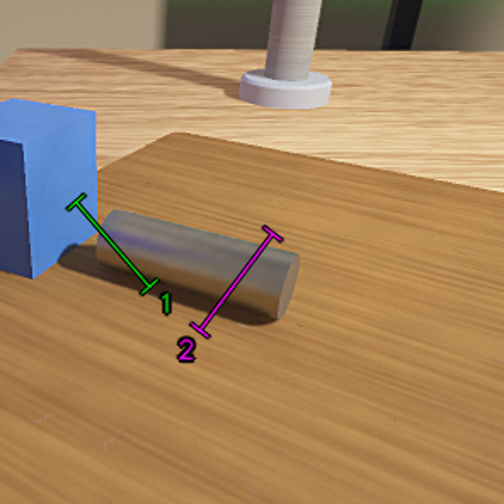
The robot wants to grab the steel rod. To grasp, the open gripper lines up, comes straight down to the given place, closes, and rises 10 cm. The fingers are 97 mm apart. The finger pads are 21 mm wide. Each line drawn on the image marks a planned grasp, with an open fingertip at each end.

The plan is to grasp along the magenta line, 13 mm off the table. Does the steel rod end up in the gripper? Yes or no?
Yes
